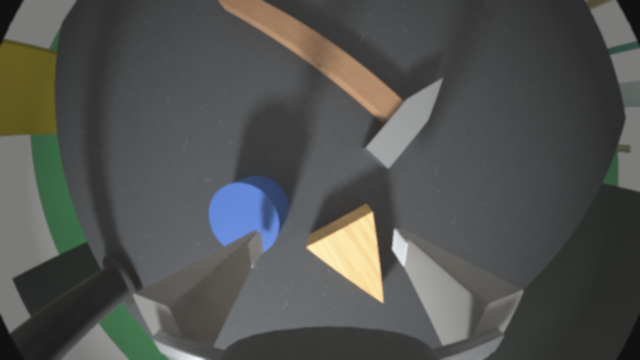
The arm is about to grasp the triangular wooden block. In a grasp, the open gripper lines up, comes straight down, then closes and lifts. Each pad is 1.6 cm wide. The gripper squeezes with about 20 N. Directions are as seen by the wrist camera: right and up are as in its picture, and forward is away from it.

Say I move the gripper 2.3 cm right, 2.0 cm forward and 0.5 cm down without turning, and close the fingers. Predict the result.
The fingers miss it, and close on air.

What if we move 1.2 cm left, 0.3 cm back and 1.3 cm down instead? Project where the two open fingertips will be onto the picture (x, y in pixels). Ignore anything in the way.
(246, 257) and (377, 258)

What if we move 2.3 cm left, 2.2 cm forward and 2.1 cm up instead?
(241, 207) and (356, 207)

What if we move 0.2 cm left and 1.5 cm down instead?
(260, 260) and (389, 259)

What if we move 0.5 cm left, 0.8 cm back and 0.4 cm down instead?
(252, 249) and (389, 248)

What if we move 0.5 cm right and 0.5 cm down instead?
(269, 247) and (399, 245)

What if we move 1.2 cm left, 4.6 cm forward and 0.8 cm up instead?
(262, 218) and (364, 217)
